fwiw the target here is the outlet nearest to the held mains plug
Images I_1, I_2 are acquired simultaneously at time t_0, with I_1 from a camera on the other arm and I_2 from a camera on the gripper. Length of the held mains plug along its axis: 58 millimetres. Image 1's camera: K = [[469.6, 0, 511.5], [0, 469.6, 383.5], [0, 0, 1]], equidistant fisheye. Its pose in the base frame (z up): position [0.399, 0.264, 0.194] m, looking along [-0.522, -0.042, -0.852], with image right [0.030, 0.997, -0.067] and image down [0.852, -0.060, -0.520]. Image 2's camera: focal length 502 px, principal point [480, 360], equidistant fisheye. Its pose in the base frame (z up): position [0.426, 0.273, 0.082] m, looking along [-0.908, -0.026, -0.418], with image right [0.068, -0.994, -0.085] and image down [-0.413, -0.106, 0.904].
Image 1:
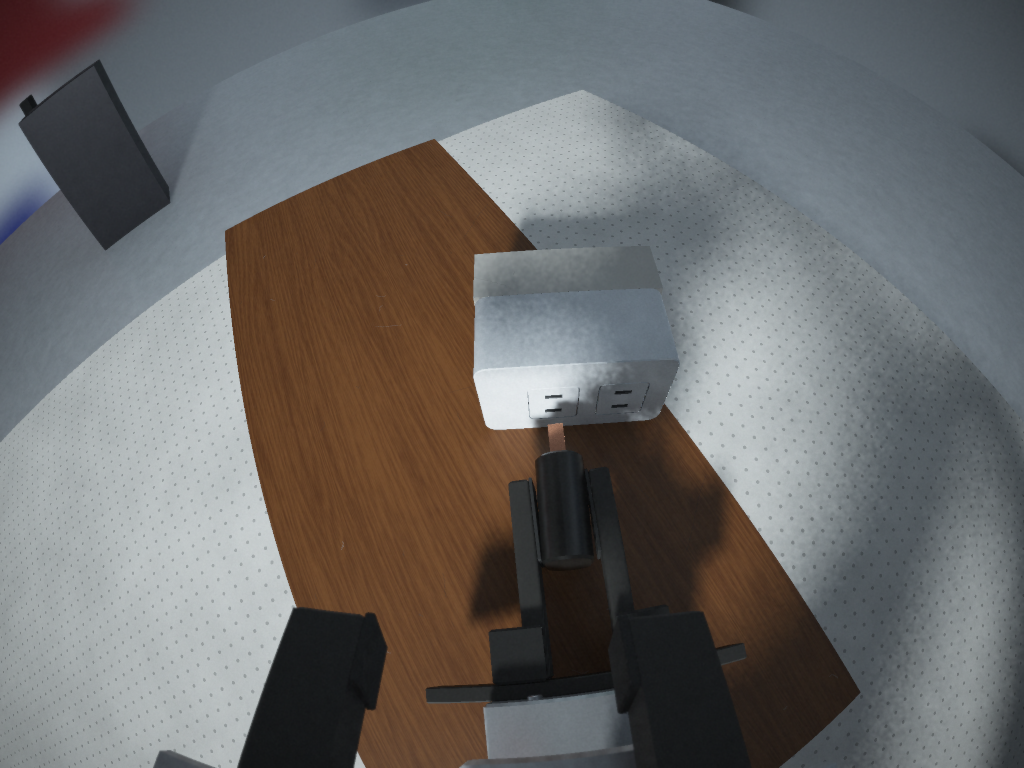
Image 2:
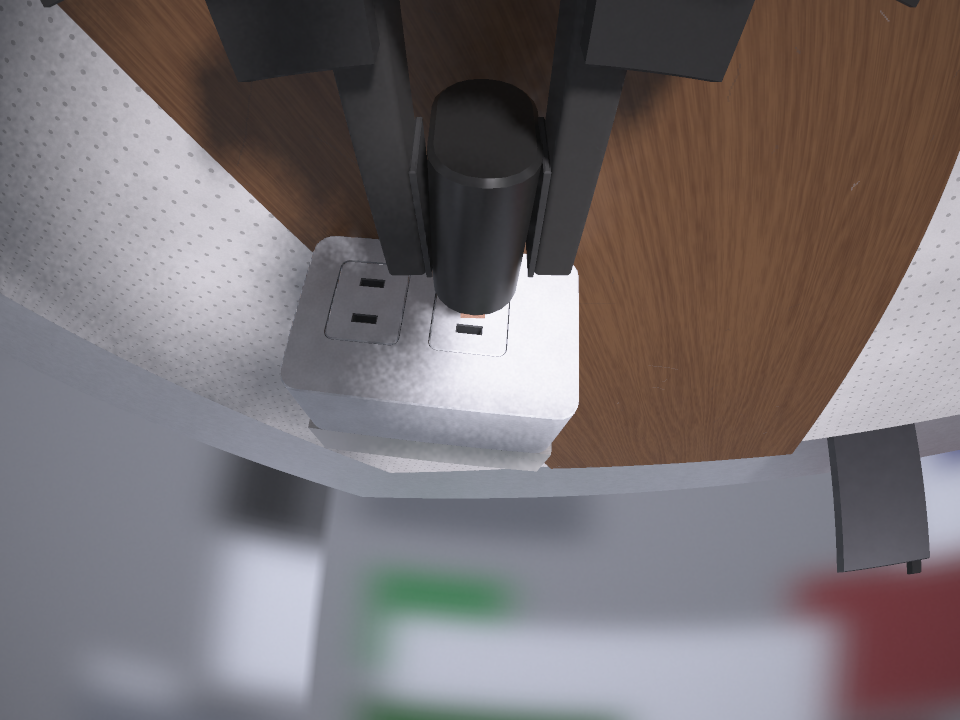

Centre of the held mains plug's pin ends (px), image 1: [556, 430]
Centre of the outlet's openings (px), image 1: [553, 403]
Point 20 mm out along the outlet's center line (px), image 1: [556, 444]
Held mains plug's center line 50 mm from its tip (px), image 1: [567, 545]
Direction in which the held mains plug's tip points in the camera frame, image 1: [-0.05, -0.85, 0.52]
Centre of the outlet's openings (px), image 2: [471, 310]
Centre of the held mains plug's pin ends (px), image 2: [472, 295]
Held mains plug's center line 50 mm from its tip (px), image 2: [482, 155]
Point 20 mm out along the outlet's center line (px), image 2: [475, 272]
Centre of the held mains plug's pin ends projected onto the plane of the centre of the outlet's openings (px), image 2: [469, 323]
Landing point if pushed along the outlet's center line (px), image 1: [553, 398]

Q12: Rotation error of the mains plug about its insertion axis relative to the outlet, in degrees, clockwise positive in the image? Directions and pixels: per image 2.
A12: -4.8

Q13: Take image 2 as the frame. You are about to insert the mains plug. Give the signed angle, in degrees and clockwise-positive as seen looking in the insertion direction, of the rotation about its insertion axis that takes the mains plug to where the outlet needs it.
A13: +4.8°

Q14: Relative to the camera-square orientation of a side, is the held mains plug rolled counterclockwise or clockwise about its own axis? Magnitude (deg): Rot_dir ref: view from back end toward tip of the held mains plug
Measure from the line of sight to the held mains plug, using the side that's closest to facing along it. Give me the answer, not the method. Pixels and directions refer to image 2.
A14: Counterclockwise, 2.9 deg

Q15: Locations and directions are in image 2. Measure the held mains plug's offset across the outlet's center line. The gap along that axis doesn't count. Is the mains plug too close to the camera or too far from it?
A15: Too close

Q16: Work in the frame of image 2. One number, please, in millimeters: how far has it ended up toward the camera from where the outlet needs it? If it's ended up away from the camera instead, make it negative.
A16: +4.5 mm

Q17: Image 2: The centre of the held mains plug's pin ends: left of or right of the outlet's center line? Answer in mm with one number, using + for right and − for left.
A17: 0.0

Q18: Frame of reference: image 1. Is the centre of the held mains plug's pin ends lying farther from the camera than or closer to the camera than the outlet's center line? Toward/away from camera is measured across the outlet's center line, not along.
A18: Closer

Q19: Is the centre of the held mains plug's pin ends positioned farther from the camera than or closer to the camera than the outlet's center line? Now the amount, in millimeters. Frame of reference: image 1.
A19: Closer, 4.5 mm
